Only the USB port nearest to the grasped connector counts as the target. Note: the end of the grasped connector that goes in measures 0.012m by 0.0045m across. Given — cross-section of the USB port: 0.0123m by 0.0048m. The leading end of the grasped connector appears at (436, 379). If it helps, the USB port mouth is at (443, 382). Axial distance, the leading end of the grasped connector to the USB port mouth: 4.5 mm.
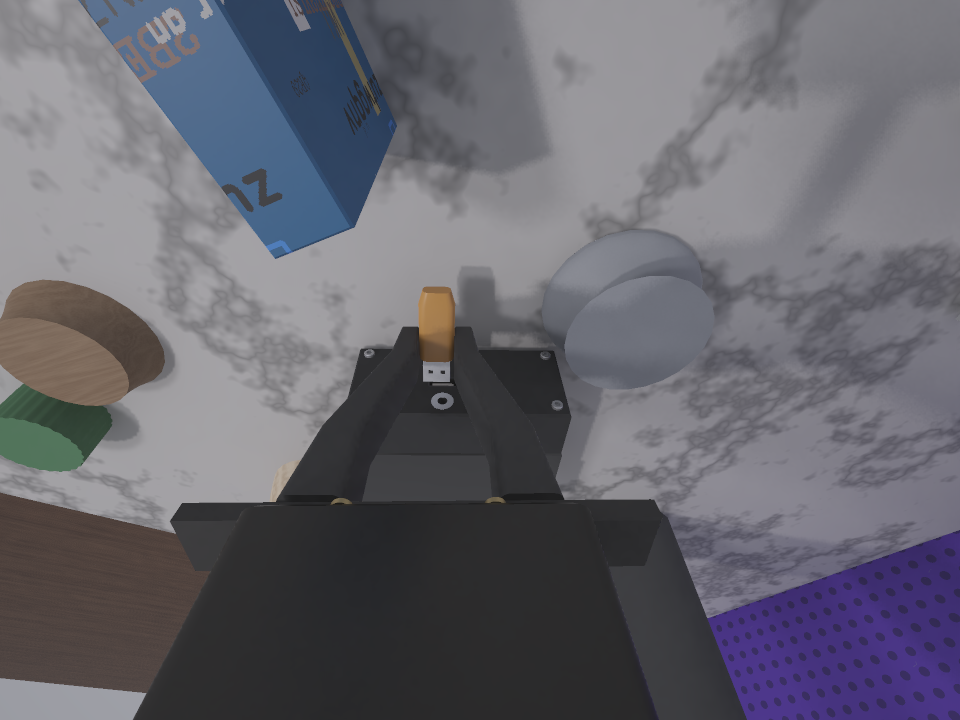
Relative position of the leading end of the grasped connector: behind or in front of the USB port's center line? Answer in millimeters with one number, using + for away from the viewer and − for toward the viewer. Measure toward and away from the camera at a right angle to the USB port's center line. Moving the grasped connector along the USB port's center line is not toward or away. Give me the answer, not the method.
-2.5

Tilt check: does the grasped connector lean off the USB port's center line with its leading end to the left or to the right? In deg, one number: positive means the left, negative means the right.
1

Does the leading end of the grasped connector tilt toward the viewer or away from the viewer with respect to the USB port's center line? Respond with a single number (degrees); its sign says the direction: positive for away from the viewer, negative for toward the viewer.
-6

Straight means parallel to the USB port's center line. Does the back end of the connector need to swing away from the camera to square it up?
No
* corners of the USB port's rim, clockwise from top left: (429, 378), (456, 378), (456, 385), (429, 385)
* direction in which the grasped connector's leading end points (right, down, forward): [-0.04, 0.81, 0.58]
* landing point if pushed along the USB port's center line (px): (436, 386)
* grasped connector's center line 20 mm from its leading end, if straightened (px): (435, 344)
